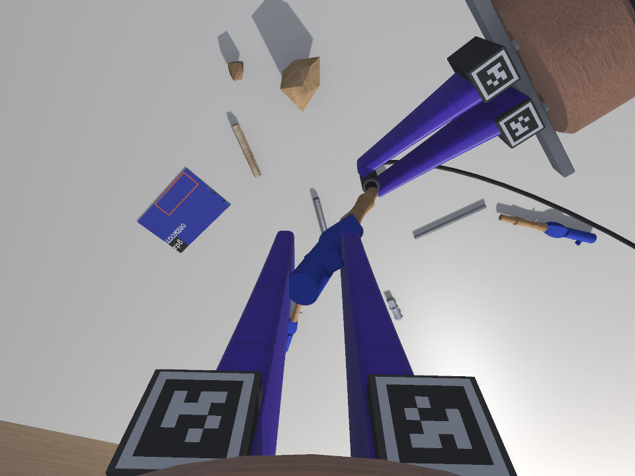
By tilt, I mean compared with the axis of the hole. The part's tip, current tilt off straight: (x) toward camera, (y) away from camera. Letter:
y
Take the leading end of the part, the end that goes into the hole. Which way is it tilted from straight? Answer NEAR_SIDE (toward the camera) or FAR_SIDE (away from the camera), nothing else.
FAR_SIDE
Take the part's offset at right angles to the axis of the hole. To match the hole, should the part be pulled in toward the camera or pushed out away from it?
Pushed out
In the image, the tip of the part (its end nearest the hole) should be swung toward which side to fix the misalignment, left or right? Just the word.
left
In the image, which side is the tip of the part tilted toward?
Right
